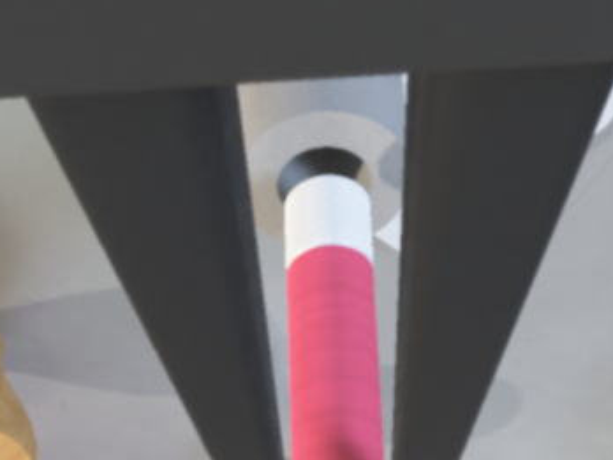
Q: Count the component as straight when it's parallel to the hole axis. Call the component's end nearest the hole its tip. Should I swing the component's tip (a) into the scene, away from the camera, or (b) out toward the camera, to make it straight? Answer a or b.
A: a
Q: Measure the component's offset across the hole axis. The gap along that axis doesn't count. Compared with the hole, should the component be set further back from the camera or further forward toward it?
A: Further back
